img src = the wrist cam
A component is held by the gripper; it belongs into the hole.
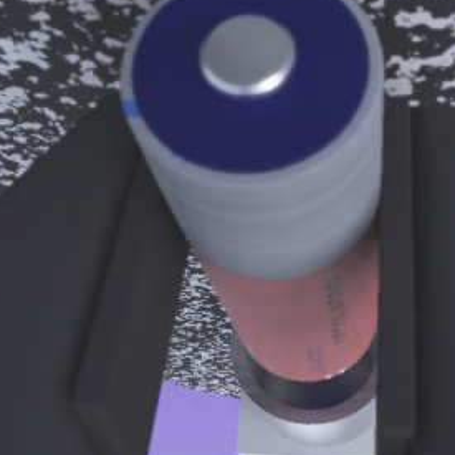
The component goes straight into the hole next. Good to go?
Yes. It's lined up and straight, so slide it straight in.
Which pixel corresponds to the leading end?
(307, 316)
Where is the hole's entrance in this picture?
(311, 346)
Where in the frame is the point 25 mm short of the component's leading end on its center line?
(286, 231)
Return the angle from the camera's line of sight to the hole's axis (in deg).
14
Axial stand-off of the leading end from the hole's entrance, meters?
Hard to tell from nearly end-on: roughly 0.0080 to 0.0200 m. A side view would help.
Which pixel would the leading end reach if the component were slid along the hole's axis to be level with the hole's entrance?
(314, 345)
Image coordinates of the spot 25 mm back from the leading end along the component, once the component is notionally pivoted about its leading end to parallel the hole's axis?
(287, 232)
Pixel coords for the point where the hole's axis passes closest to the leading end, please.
(303, 316)
